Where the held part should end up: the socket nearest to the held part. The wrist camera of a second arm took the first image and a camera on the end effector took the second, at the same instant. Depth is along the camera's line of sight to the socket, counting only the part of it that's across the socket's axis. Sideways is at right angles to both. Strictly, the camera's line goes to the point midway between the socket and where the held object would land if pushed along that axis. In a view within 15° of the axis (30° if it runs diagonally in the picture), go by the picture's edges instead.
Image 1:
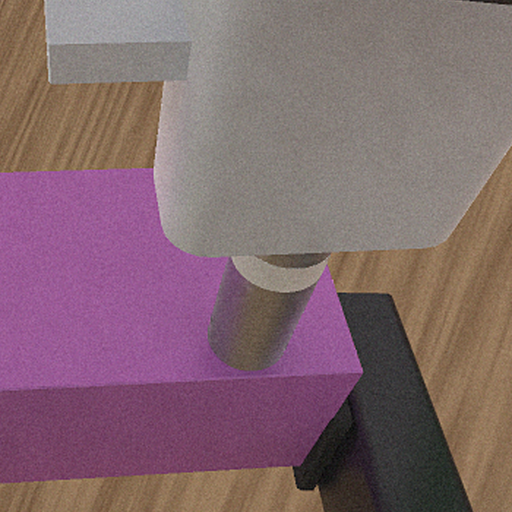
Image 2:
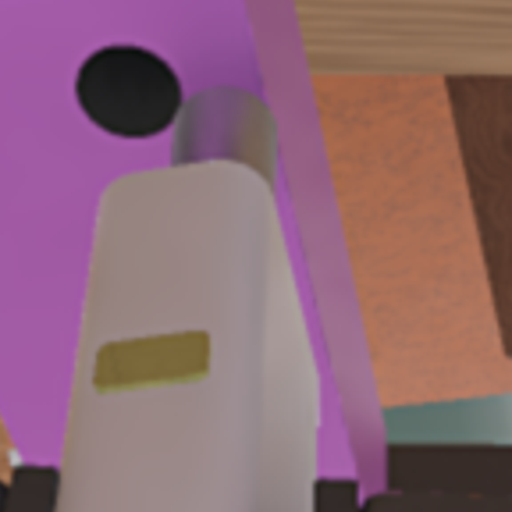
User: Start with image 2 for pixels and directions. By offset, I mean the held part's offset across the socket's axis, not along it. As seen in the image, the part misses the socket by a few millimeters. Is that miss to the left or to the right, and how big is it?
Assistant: To the right, 6 mm
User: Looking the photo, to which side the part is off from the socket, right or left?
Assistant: Right
